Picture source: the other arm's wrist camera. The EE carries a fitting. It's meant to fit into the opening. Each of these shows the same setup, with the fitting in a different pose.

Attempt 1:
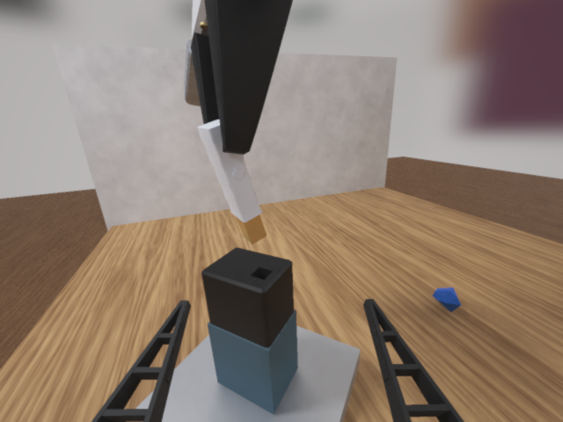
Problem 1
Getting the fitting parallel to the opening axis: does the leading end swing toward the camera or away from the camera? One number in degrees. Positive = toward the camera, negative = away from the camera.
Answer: 10
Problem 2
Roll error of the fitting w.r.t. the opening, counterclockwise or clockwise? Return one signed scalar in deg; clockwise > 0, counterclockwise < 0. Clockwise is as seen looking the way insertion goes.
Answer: 29
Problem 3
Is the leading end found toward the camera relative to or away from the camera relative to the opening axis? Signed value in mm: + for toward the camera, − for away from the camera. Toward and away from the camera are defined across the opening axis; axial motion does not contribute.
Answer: 3.1
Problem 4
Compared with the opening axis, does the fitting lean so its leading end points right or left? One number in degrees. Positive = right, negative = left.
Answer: 13
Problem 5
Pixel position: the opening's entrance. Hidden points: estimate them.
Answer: (261, 273)
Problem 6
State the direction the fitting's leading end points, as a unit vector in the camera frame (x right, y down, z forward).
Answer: [0.24, 0.83, 0.51]

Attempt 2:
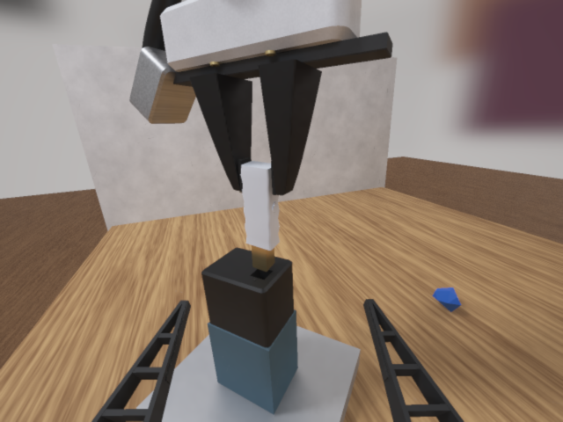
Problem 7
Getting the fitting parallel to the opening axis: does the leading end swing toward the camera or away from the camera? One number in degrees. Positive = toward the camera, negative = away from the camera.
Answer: 6
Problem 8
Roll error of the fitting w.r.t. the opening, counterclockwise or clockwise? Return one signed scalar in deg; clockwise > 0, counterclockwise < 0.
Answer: 0
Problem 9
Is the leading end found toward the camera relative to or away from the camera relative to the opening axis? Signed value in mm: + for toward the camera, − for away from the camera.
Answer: -4.2
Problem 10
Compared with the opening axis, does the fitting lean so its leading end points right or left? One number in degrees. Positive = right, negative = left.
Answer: -1
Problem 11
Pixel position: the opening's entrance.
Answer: (261, 273)
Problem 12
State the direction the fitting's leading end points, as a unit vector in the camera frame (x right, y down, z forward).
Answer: [0.01, 0.90, 0.43]

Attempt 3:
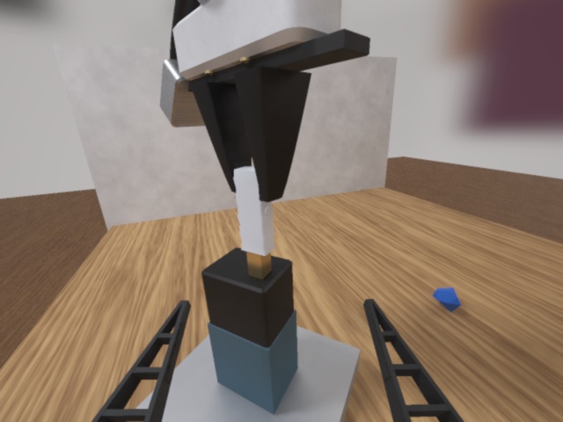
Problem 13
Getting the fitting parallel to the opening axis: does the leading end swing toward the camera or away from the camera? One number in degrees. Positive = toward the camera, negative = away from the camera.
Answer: 0
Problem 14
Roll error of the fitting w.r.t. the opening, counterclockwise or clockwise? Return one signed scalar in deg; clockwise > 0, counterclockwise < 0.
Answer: 2
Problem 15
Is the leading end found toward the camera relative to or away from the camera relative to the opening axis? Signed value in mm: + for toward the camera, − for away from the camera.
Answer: 1.1
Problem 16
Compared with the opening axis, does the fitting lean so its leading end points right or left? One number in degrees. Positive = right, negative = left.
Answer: 0
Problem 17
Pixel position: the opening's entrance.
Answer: (261, 273)
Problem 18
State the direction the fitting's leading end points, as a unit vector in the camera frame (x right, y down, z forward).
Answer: [0.04, 0.94, 0.33]
